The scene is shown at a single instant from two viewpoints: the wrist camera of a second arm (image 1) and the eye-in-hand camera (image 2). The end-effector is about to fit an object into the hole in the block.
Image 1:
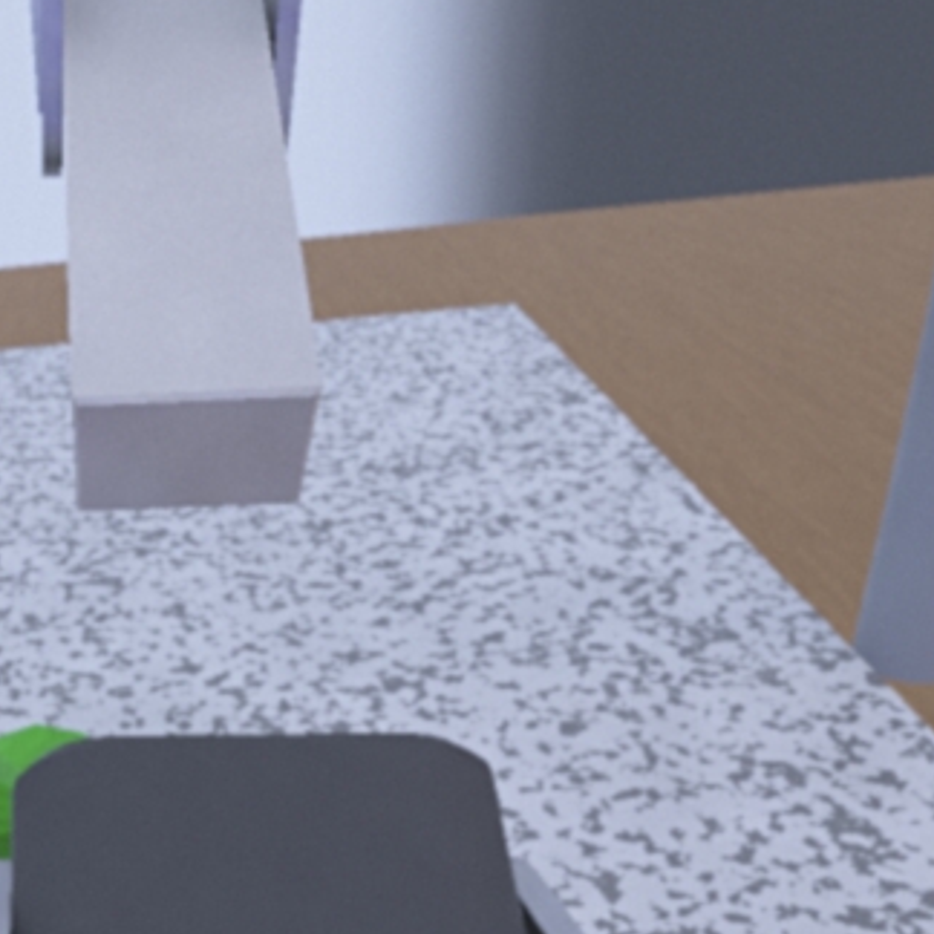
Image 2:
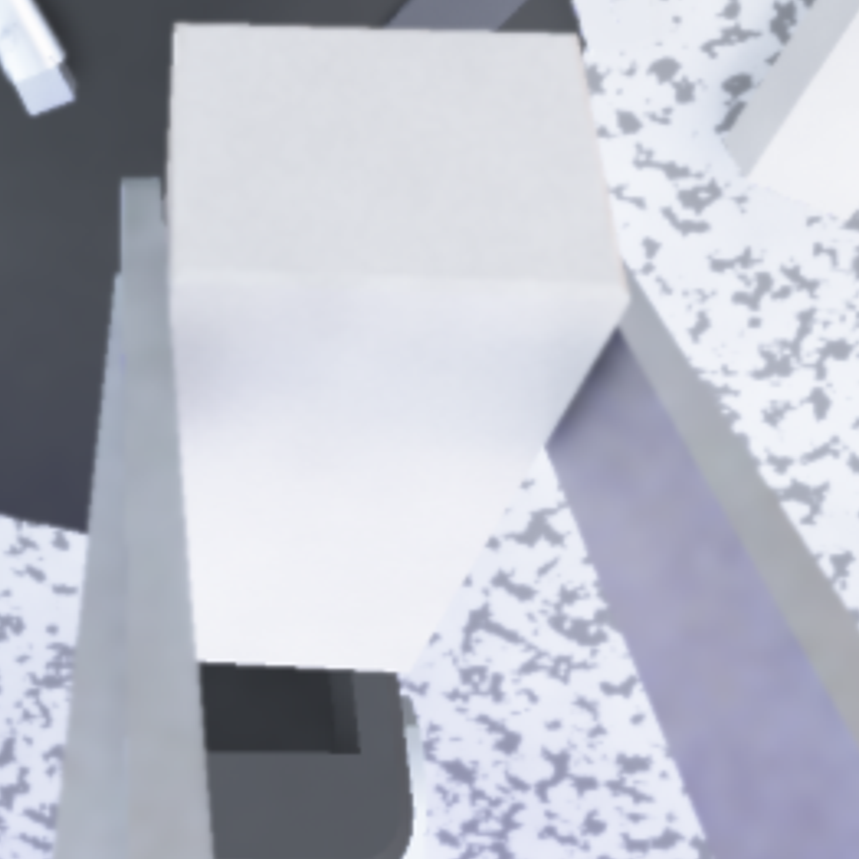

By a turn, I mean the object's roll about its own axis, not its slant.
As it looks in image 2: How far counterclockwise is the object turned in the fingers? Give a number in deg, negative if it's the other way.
-2.6
